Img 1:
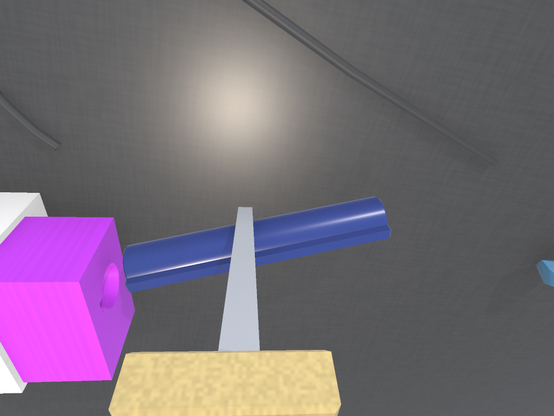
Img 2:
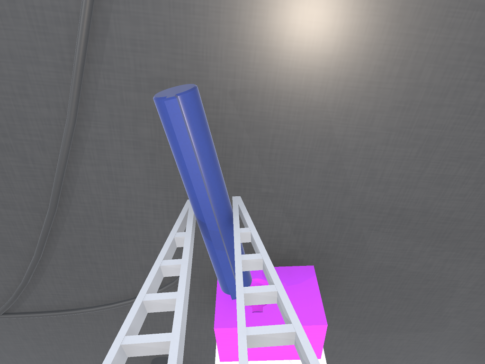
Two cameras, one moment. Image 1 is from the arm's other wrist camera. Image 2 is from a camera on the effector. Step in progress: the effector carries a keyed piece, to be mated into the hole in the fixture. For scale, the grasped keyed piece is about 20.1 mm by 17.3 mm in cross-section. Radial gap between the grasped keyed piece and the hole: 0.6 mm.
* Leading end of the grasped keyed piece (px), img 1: (130, 267)
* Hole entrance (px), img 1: (111, 285)
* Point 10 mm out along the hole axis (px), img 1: (136, 285)
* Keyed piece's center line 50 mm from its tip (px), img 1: (255, 241)
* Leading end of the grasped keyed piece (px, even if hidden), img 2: (236, 282)
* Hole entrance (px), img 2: (256, 292)
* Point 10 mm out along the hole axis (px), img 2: (256, 280)
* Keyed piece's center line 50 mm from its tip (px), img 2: (211, 205)
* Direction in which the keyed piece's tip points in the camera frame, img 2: [0.22, 0.85, 0.47]
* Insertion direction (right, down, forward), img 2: [0.05, 0.81, 0.58]
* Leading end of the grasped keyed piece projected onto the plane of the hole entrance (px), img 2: (237, 293)
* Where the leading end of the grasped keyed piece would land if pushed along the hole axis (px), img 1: (105, 267)

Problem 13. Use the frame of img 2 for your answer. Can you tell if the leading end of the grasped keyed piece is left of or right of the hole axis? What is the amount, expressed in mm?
Left, 10.7 mm

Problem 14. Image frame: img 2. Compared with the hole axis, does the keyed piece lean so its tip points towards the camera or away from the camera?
Towards

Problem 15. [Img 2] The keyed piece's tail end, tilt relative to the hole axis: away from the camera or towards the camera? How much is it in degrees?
Away, 7°

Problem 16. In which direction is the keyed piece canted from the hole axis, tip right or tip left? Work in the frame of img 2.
Right

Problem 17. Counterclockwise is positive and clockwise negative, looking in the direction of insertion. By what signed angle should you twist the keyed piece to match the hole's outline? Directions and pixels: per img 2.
-3°

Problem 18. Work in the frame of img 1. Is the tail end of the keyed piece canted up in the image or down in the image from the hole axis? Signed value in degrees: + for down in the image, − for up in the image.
-12
